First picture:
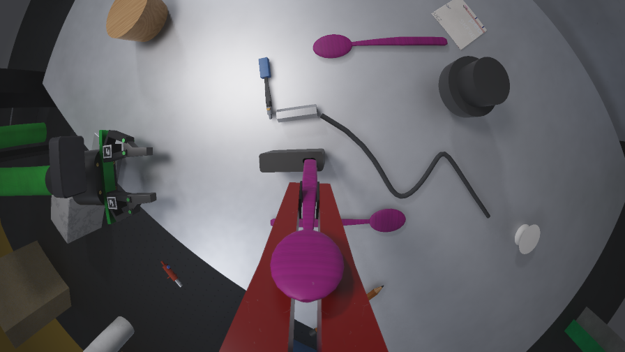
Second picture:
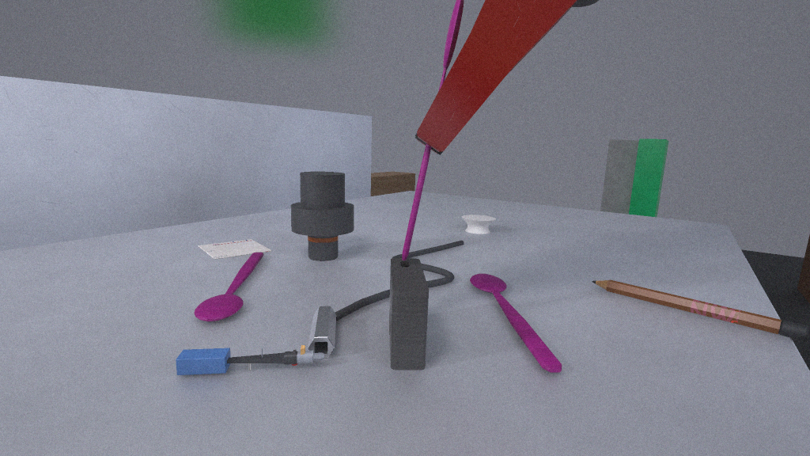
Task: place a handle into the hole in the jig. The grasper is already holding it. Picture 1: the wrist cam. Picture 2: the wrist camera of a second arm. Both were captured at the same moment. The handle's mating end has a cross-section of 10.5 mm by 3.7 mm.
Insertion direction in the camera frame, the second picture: [-0.03, 0.98, 0.20]
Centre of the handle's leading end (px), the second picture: (404, 259)
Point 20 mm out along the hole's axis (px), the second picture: (406, 230)
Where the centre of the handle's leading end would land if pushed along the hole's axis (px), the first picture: (310, 160)
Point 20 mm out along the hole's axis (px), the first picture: (306, 163)
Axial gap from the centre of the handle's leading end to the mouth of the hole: 2 mm
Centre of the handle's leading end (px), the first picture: (310, 160)
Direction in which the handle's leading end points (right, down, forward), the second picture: [-0.21, 0.97, 0.11]
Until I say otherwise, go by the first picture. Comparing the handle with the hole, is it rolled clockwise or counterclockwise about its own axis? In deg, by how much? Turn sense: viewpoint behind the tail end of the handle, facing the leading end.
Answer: Clockwise, 4.5°
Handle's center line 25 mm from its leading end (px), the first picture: (310, 169)
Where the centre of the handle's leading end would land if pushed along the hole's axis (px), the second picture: (403, 263)
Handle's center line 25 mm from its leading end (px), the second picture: (413, 217)
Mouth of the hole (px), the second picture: (404, 264)
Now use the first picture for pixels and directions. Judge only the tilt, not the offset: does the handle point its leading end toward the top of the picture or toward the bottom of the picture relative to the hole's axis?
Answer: Up
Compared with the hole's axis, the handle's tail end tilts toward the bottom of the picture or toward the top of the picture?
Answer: Down
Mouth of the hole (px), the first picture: (309, 160)
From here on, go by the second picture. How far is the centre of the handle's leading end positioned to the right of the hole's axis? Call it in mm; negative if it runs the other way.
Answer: -1
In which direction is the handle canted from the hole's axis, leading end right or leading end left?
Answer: Left
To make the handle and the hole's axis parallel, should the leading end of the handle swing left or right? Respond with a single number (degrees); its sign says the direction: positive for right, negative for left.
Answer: 10.2
